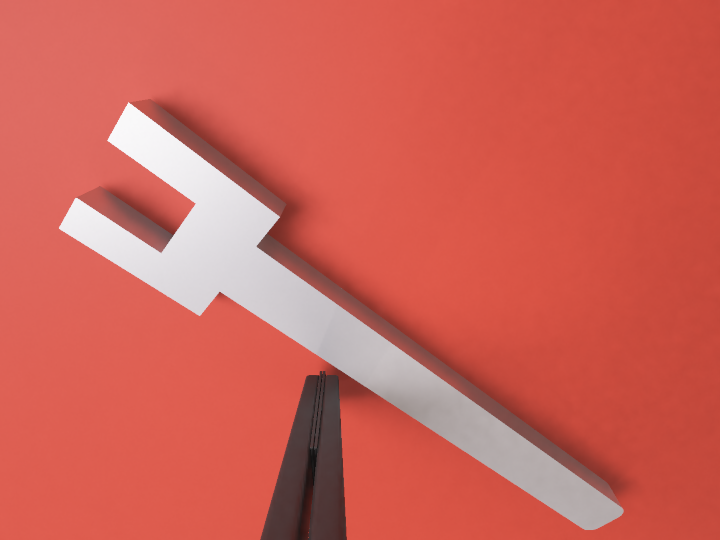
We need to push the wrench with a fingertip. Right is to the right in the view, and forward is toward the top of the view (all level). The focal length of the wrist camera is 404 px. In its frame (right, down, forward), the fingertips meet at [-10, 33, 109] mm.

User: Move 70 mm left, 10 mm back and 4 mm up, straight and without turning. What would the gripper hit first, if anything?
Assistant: Nothing

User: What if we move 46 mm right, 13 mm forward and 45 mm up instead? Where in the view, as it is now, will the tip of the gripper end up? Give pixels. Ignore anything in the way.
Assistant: [595, 538]
